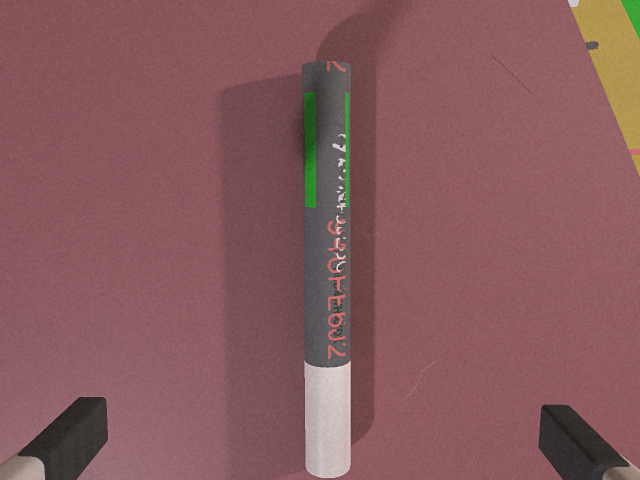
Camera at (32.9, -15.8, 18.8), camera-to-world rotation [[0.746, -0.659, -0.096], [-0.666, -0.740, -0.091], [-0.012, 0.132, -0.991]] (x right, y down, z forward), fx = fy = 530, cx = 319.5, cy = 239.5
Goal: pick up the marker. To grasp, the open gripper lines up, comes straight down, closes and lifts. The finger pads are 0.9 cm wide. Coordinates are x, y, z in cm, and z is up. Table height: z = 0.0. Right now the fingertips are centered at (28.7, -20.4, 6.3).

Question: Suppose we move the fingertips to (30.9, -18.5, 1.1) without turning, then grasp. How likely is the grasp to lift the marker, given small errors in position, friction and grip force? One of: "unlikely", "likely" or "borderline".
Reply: borderline
